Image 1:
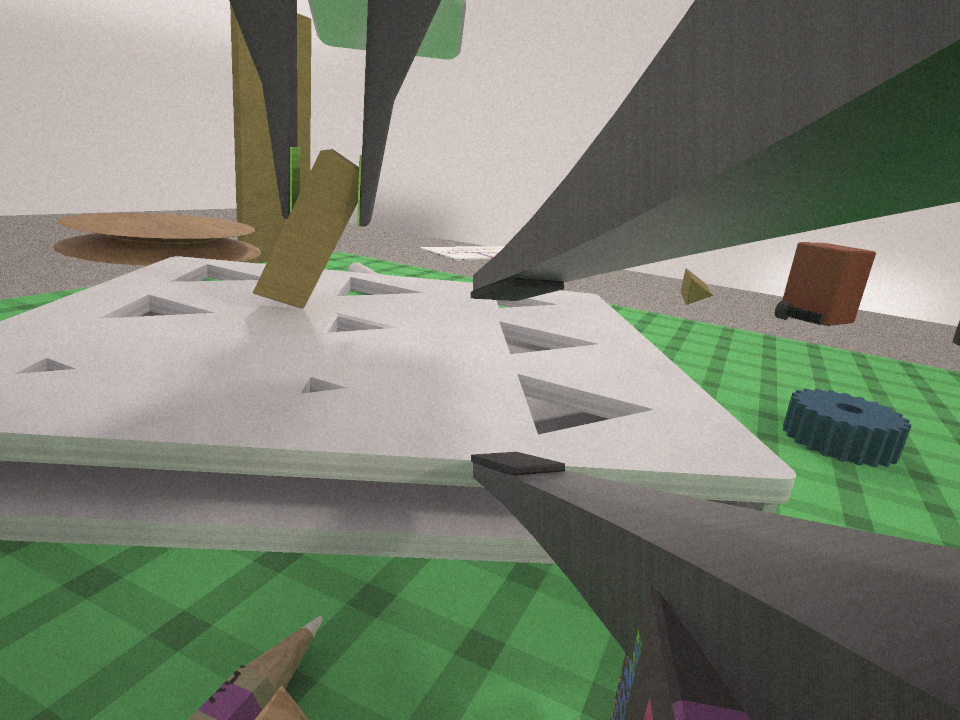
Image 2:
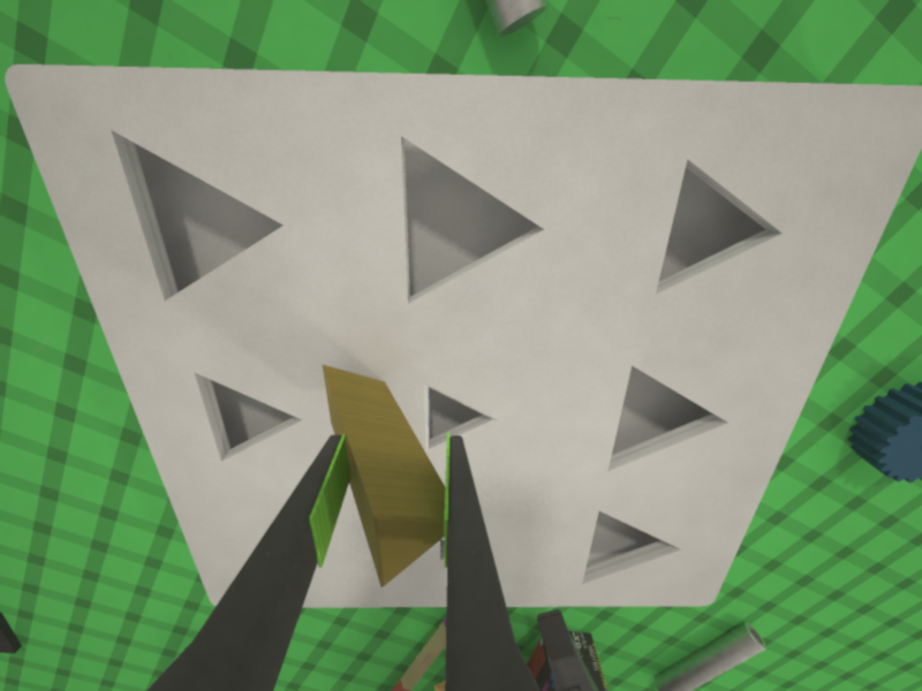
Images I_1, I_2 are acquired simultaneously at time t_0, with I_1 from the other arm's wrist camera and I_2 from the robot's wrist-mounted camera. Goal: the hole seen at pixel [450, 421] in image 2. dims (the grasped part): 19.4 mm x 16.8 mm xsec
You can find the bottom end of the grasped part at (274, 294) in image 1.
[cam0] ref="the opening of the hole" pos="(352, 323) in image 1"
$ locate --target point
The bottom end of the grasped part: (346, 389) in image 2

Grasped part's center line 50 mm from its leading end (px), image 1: (335, 170)
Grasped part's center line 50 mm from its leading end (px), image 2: (400, 523)
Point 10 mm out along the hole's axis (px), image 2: (449, 441)
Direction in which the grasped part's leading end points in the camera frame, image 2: [-0.43, -0.42, 0.80]
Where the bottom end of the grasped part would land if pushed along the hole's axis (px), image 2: (350, 381)
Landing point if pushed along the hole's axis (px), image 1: (274, 306)
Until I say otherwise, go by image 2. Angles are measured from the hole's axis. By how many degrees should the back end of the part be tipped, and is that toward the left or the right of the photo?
25°, toward the left.
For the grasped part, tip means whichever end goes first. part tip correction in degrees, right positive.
25
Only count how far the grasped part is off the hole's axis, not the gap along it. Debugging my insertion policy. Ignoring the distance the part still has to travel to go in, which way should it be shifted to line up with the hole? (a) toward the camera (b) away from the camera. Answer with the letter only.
b
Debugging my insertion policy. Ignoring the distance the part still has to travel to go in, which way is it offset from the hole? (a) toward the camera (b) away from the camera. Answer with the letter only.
a
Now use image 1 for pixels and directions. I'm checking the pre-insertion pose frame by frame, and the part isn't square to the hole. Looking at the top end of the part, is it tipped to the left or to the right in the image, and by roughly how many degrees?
To the right, about 24°
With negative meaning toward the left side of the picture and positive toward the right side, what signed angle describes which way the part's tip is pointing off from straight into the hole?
-24°
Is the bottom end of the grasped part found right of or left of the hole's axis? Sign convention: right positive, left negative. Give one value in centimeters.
-2.6
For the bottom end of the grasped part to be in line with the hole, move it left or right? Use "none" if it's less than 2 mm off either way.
Right
